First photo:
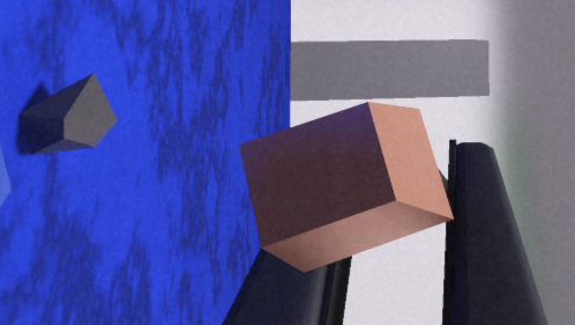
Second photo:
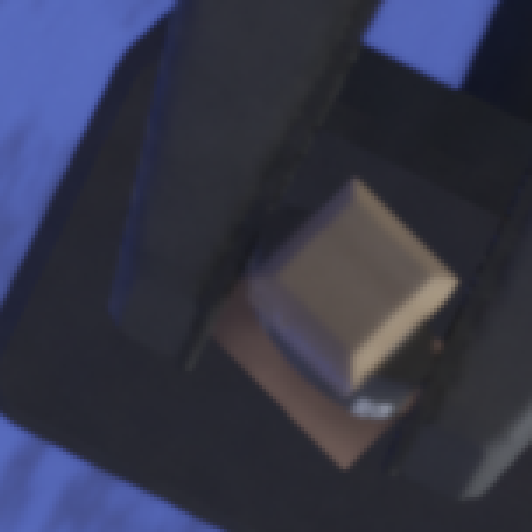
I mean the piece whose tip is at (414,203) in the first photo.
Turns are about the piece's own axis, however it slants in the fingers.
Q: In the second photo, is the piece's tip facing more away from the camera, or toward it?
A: toward
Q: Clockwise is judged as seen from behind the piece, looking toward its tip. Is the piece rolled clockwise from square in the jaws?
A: no
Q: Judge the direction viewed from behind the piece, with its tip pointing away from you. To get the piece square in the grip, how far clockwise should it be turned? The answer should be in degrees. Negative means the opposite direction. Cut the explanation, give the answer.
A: 18.8
